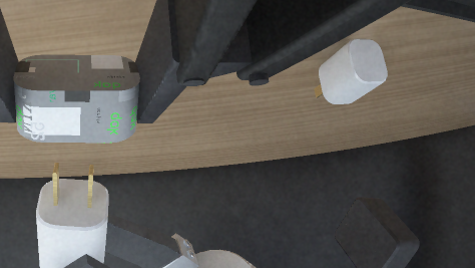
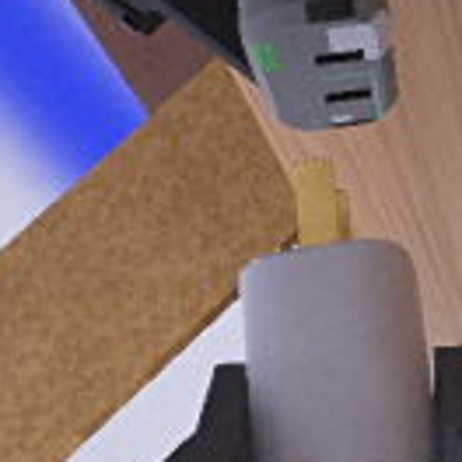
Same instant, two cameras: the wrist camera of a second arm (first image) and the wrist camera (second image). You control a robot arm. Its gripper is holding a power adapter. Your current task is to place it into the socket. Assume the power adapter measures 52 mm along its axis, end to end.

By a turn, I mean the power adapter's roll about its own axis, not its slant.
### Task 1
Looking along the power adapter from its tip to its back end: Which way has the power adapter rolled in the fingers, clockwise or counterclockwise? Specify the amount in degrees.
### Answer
Clockwise, 10°
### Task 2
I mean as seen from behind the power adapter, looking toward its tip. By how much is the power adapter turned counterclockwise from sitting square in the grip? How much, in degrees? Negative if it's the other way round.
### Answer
10
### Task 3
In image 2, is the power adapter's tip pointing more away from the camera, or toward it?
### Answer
Away
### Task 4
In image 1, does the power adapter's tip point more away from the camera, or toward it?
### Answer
Toward
